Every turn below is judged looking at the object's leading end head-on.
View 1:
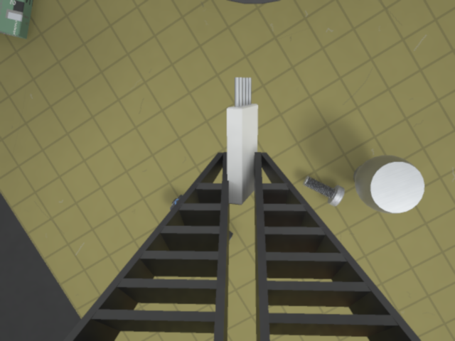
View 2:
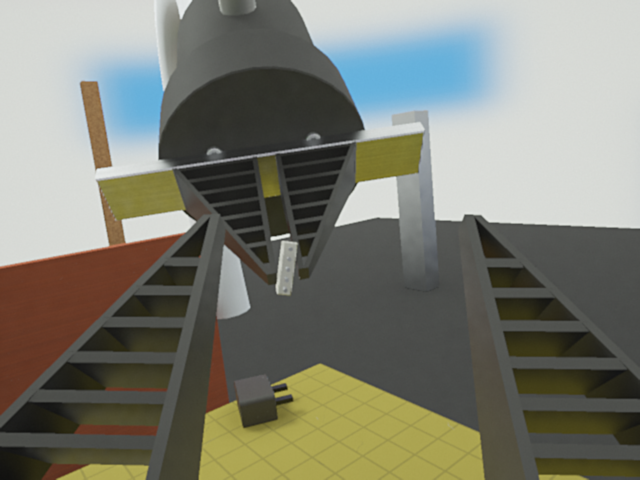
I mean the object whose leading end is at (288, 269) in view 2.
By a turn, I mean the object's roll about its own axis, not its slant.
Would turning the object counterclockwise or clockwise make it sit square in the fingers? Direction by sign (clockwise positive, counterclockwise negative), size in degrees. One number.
-17
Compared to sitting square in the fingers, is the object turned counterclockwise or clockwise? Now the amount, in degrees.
17° clockwise
